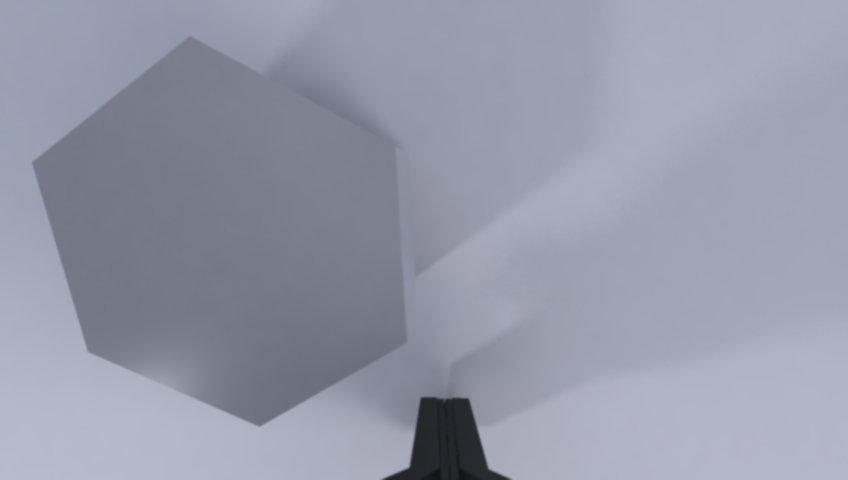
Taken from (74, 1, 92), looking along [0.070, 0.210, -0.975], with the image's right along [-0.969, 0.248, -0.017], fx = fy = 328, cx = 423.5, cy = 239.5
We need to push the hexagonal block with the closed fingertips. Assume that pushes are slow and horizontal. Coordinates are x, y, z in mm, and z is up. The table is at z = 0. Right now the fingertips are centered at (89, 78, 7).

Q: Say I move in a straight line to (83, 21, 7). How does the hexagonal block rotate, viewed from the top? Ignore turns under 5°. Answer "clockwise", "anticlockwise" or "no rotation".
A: anticlockwise

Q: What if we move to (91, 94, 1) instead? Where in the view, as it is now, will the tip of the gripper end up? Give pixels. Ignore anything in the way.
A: (449, 455)
